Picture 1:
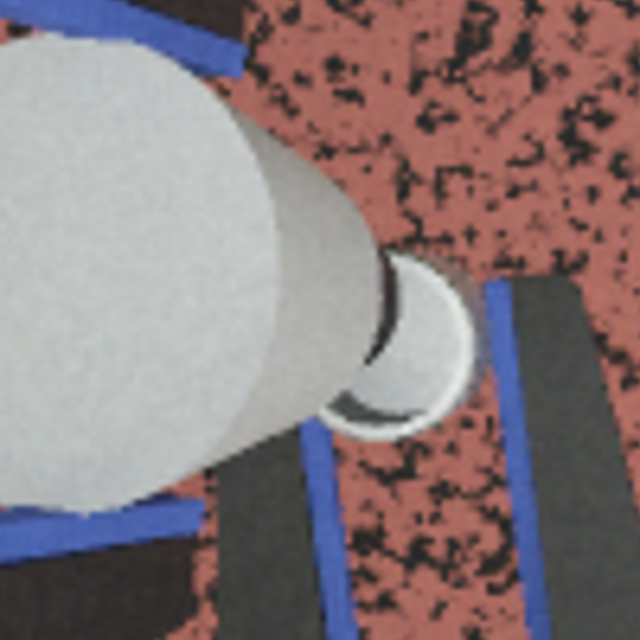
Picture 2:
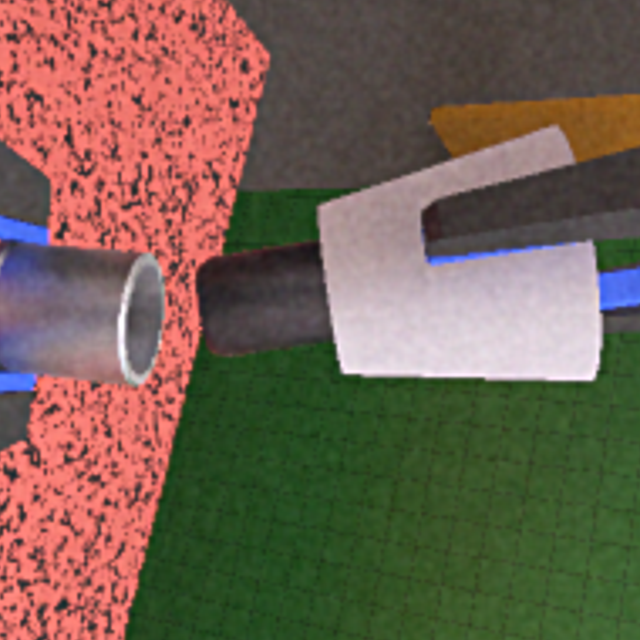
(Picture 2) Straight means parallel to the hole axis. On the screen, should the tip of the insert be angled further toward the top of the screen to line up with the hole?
Yes
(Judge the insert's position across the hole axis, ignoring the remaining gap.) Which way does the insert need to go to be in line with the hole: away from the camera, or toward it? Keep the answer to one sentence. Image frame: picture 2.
It needs to go toward the camera.
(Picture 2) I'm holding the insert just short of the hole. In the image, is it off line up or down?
up
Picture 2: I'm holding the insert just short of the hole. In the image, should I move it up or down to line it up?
down
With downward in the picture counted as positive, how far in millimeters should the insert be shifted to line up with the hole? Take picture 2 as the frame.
+2.0 mm
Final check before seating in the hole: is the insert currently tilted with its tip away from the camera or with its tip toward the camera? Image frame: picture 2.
It is tilted with its tip 5° toward the camera.
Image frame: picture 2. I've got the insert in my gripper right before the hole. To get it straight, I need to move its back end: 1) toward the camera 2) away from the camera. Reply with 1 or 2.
1
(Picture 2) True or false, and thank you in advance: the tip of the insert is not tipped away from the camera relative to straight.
True
